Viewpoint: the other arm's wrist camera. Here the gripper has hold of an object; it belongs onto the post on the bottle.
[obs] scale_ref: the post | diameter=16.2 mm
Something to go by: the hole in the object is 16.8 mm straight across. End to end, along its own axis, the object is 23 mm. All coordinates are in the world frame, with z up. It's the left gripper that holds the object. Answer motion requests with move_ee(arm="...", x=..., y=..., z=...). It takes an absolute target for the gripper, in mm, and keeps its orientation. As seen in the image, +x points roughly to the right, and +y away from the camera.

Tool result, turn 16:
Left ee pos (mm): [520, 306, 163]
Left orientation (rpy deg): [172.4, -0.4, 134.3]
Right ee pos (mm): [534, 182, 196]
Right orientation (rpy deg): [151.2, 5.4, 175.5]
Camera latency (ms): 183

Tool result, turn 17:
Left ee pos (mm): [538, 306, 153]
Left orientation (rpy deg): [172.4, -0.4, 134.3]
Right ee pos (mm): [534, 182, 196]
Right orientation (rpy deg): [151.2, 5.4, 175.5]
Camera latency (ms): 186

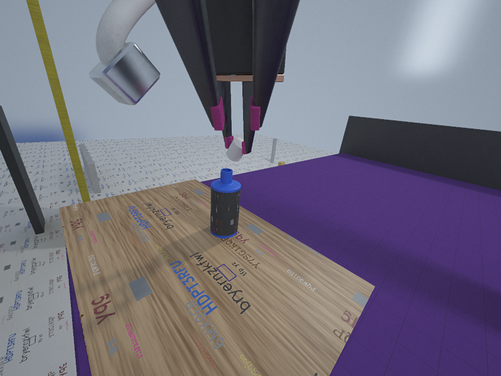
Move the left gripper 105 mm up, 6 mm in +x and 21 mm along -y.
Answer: move_ee(arm="left", x=544, y=285, z=258)
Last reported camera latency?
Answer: 186 ms
